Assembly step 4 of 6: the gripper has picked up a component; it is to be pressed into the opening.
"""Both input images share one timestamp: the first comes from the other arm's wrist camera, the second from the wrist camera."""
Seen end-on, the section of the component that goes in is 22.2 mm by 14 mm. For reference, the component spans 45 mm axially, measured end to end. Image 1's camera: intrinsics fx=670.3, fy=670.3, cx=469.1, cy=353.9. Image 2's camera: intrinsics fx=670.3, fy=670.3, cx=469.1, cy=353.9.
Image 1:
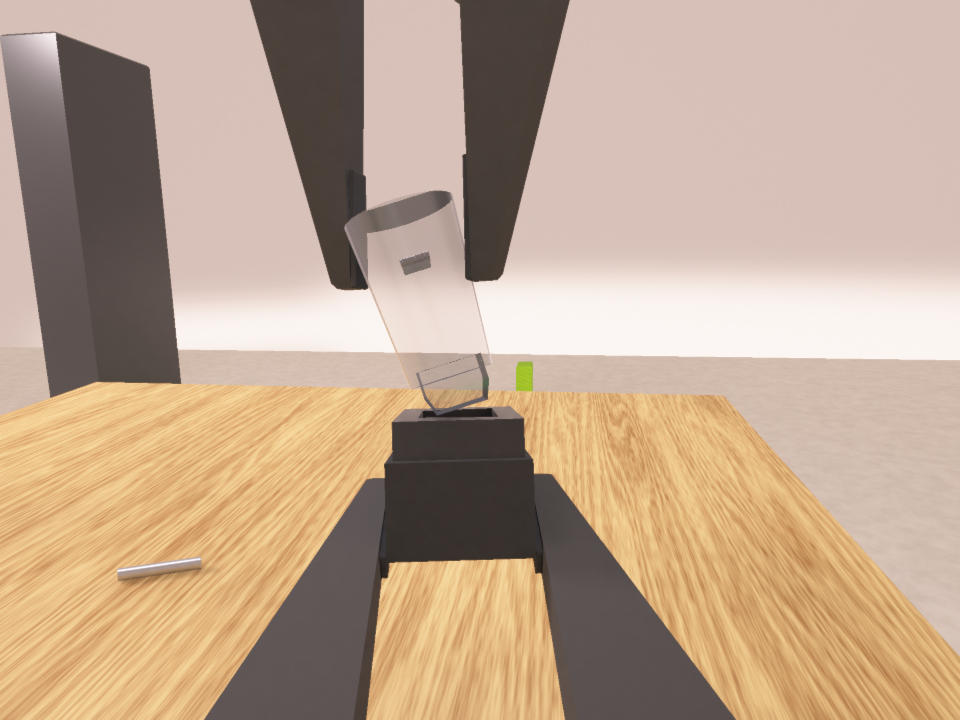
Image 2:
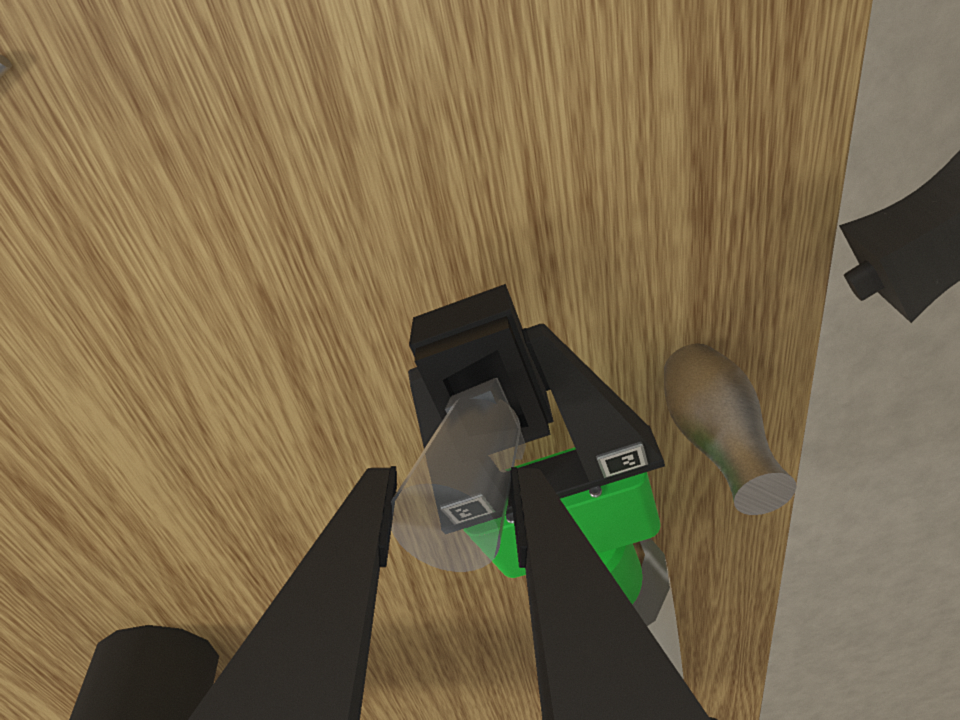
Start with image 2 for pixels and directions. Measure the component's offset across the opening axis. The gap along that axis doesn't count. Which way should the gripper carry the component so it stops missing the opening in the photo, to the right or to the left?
It should carry it to the left.
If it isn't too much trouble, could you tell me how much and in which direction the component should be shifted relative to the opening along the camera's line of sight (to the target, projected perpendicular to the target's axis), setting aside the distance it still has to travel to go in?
2.0 mm toward the camera
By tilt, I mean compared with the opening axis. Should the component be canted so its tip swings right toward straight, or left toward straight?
Left
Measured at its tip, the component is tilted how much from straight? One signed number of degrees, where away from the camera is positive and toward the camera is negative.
-4°
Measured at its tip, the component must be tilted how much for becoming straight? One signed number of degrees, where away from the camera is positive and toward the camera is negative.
+4°
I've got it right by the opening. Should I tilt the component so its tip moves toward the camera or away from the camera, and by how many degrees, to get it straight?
Tip away from the camera, 4°
